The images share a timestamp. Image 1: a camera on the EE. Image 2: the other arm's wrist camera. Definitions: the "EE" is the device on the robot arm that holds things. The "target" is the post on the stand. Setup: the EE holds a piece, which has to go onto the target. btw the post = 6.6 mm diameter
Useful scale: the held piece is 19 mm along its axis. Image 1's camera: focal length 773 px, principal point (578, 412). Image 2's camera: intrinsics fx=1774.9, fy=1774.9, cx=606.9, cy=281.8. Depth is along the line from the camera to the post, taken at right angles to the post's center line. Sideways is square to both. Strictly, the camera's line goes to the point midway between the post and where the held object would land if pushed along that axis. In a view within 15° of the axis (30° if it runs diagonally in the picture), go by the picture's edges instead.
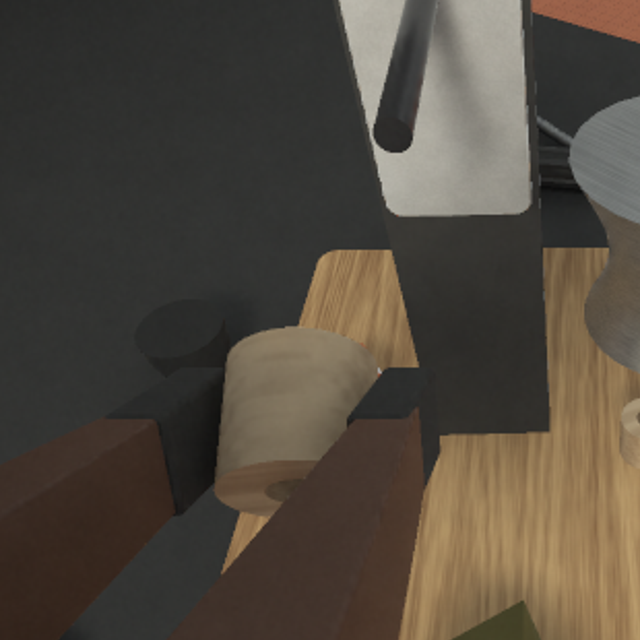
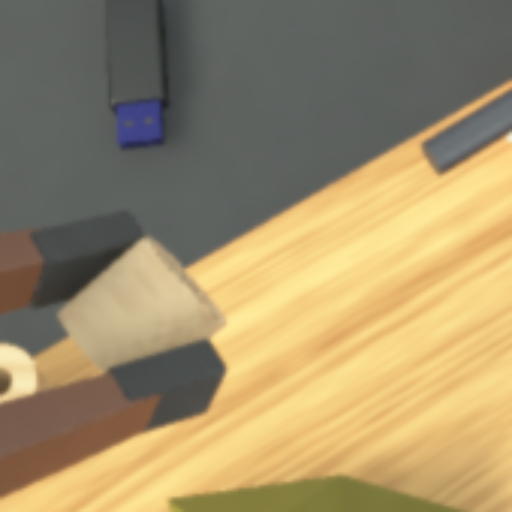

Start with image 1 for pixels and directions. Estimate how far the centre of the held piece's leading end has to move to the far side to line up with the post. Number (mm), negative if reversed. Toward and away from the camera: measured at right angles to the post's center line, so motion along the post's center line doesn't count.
-12
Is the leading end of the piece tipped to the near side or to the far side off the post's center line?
near side
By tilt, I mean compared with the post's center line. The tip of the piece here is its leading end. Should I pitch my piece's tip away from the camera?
Yes.
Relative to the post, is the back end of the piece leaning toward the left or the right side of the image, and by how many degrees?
Toward the right side, 9 degrees
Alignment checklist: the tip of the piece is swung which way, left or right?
left
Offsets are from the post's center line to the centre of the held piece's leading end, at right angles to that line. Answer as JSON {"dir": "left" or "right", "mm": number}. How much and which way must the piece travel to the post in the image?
{"dir": "right", "mm": 5}
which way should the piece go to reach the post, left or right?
right
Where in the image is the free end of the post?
(392, 135)
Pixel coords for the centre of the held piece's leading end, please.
(304, 366)
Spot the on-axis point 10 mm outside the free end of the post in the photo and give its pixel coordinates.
(385, 169)
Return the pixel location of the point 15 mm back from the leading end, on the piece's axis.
(300, 462)
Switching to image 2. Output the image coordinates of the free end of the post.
(431, 159)
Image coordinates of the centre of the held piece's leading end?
(187, 279)
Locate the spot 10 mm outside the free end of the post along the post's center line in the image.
(381, 190)
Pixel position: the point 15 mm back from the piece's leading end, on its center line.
(119, 339)
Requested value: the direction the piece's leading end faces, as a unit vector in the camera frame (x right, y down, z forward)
[0.74, -0.66, 0.08]
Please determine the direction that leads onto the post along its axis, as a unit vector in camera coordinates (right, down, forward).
[0.81, -0.53, 0.25]
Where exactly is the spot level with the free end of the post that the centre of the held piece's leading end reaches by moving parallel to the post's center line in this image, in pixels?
(406, 147)
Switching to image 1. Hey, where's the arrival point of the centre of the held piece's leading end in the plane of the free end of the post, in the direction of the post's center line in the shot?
(351, 184)
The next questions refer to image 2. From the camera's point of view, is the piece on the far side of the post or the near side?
The far side
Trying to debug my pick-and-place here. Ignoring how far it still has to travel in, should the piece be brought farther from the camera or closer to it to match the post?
Closer
